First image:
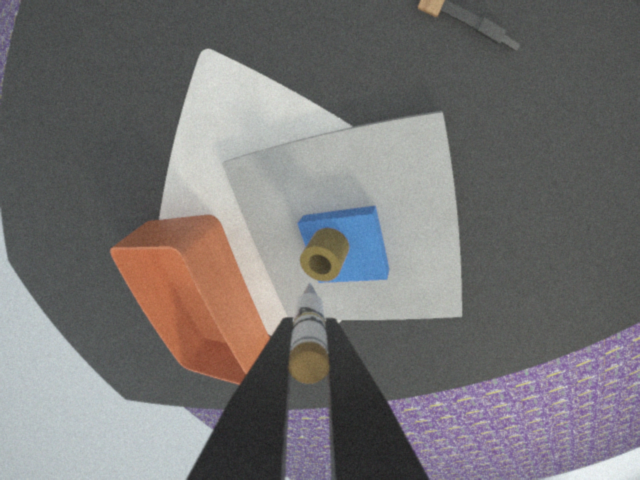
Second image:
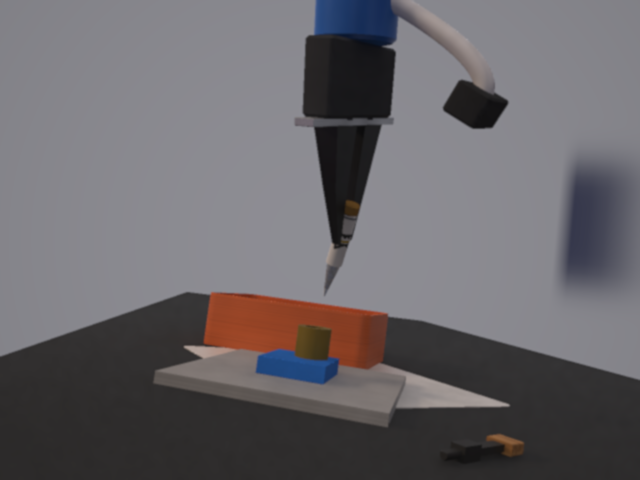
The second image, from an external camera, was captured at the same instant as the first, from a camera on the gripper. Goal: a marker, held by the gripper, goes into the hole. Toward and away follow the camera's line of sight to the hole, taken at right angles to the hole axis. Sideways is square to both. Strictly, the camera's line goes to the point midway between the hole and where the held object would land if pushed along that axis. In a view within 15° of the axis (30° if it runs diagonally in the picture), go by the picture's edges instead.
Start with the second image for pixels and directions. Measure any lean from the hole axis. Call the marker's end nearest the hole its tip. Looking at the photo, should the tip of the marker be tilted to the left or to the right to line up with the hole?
To the right.
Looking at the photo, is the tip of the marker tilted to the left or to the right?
To the left.
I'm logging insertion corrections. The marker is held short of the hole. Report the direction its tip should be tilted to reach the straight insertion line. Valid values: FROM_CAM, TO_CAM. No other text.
TO_CAM
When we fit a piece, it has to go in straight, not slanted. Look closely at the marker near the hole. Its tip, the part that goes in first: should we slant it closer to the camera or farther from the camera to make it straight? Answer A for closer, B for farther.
A
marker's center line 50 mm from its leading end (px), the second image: (339, 246)
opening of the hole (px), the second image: (315, 327)
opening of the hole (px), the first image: (319, 264)
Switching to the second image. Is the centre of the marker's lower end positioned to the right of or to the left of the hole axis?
right
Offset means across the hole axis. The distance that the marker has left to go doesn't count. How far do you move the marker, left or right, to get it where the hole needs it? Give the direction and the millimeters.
4.4 mm left
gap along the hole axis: 28.8 mm
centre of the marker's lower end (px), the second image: (323, 296)
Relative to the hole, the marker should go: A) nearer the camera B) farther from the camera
B
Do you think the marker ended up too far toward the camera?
Yes
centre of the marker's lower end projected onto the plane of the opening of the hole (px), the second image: (319, 328)
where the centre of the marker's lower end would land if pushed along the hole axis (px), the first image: (323, 257)
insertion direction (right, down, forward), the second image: [-0.13, 0.99, -0.08]
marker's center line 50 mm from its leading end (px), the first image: (309, 319)
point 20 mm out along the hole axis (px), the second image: (317, 304)
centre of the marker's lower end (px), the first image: (309, 283)
